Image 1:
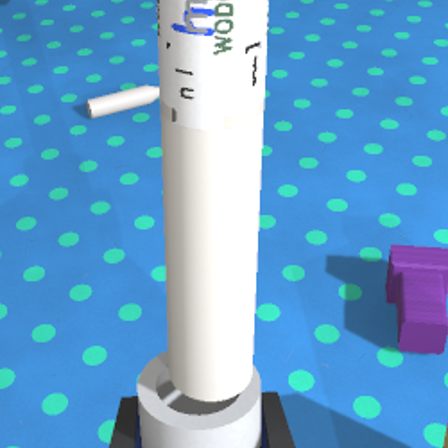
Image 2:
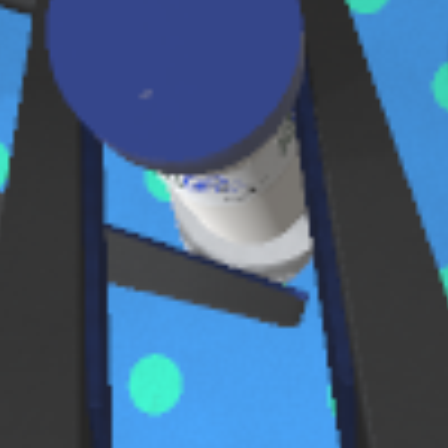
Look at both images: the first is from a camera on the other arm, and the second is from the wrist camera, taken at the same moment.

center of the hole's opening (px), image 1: (199, 383)
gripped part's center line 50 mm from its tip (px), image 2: (222, 124)
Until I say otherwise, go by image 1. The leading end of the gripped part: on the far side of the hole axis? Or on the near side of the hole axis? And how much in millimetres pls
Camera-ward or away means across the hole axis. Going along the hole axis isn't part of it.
near side, 0.6 mm
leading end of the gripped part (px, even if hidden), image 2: (248, 178)
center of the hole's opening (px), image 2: (258, 164)
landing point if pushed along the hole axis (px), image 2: (248, 180)
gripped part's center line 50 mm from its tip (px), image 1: (212, 118)
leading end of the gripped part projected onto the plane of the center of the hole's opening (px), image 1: (210, 385)
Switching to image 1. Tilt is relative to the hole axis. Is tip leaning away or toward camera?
away
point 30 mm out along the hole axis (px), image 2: (262, 133)
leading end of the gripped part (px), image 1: (210, 373)
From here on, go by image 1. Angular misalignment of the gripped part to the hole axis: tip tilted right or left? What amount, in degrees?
left, 1°
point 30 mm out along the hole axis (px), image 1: (194, 240)
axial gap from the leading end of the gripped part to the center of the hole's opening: 2.7 mm
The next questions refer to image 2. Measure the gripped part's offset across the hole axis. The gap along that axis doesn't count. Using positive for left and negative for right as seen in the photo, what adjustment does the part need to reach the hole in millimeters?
-1.2 mm
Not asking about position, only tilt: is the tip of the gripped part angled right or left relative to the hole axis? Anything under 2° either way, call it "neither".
right
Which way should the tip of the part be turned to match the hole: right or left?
Left
